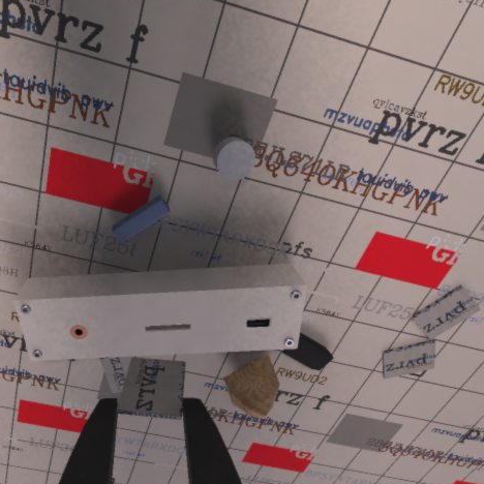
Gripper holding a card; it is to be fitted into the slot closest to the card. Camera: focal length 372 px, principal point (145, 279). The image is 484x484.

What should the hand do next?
Tilt the card's back end 7 degrees right and 4 degrees to the far side, pivoting on its leading end. Roll it 3 degrees counterclockwise, as seen from its back end. Move the card 5.3 mm right and 12.6 mm to the far side. Then slide it straight in.

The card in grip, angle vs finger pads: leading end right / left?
right
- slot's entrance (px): (167, 327)
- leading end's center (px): (158, 360)
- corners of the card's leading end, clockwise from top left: (131, 356), (185, 361), (185, 364), (131, 360)
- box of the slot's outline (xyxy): [145, 324, 189, 330]
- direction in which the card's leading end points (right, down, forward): [0.14, -0.42, 0.89]

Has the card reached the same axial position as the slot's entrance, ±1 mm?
no
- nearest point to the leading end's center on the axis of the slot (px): (171, 381)
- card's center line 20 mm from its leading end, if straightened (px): (159, 394)
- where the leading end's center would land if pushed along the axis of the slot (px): (157, 309)
